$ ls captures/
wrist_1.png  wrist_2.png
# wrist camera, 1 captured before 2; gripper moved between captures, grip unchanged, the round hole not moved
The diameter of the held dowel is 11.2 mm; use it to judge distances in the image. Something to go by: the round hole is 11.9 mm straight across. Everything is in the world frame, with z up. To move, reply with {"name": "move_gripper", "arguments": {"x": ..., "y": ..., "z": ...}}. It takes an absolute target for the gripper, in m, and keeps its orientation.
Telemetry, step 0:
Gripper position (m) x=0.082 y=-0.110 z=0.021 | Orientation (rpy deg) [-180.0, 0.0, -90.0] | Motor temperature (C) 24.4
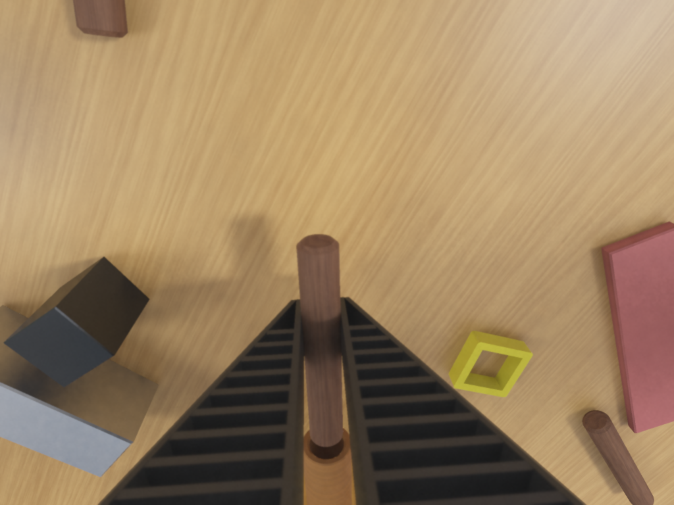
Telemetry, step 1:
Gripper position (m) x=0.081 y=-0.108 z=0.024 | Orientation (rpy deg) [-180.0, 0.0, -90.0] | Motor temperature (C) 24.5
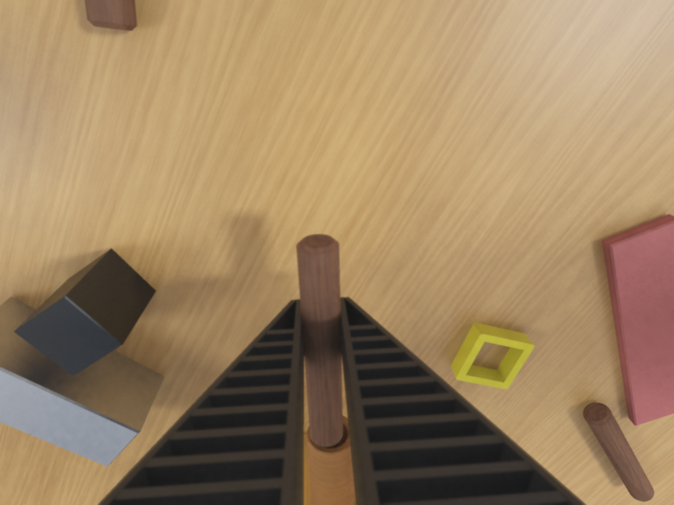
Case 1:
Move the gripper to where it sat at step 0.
{"name": "move_gripper", "arguments": {"x": 0.082, "y": -0.110, "z": 0.021}}
